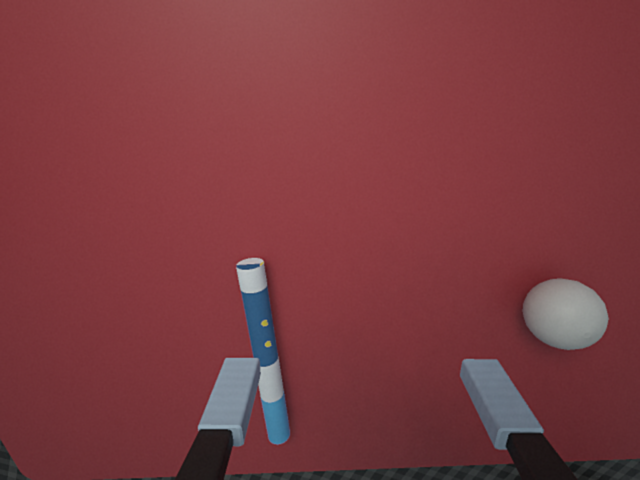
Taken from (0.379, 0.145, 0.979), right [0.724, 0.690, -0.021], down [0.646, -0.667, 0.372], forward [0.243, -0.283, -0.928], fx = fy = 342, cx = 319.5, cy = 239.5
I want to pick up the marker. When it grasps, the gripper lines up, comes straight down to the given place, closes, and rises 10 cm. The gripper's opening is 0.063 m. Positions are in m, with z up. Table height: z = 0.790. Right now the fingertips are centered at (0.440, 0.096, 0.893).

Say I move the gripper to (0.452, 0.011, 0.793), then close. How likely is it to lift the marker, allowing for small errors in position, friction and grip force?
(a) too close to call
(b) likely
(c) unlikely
b
